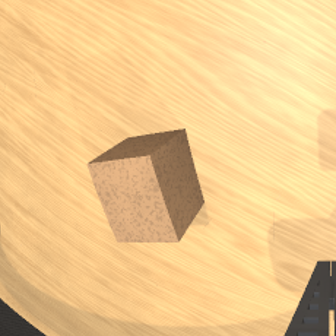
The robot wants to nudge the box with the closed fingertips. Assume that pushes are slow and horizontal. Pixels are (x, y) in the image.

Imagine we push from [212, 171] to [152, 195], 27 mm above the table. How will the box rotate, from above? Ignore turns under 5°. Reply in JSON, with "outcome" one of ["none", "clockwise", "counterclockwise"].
{"outcome": "clockwise"}
